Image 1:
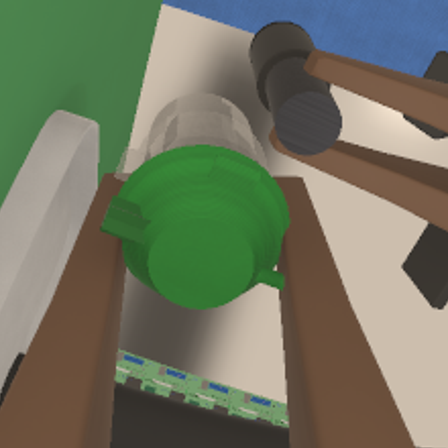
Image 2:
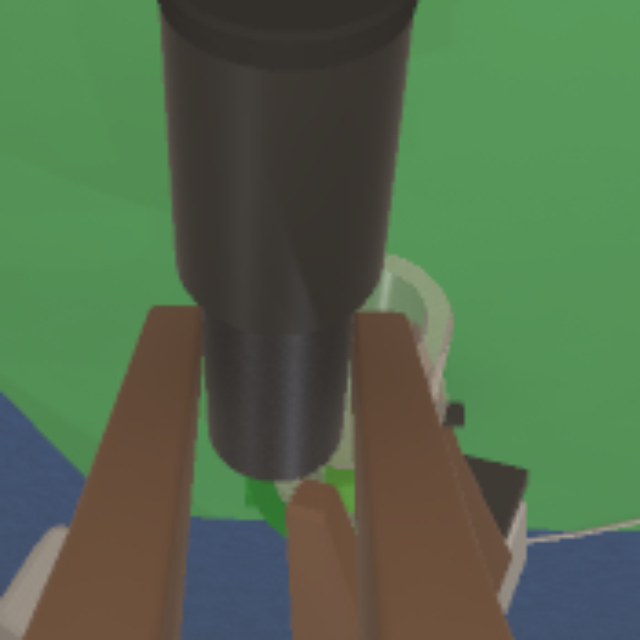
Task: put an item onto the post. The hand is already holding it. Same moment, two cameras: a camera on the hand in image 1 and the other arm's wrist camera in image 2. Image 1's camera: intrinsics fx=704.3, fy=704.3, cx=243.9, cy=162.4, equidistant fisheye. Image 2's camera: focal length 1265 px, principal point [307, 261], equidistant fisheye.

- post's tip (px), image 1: [308, 124]
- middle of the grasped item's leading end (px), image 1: [200, 142]
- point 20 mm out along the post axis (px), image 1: [320, 156]
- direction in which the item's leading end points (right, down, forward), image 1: [-0.06, -0.38, 0.92]
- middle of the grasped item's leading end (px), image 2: [367, 313]
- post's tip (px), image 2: [275, 424]
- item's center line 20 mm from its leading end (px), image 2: [354, 393]
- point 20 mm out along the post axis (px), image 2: [273, 502]
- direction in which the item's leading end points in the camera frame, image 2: [0.06, -0.65, -0.76]
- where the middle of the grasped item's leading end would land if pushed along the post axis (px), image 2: [370, 280]
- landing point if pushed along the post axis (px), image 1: [201, 131]
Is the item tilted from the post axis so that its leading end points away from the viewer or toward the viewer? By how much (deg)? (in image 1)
1 deg away
